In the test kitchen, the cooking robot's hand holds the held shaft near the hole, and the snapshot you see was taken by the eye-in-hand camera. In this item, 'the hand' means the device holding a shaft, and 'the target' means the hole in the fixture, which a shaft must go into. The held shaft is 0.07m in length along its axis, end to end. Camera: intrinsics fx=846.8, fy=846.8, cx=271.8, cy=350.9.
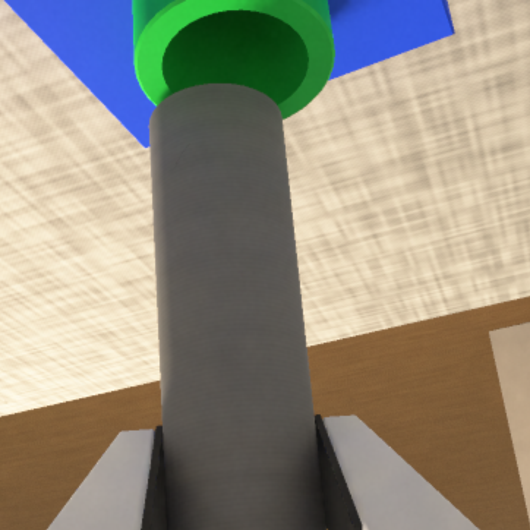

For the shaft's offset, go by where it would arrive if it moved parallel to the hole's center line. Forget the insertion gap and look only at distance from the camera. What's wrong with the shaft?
Too far from the camera.
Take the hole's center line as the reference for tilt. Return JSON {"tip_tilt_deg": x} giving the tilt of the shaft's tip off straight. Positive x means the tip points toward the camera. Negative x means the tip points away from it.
{"tip_tilt_deg": 5}
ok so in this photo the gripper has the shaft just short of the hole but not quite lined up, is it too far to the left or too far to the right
too far to the left
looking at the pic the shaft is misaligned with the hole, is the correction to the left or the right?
to the right
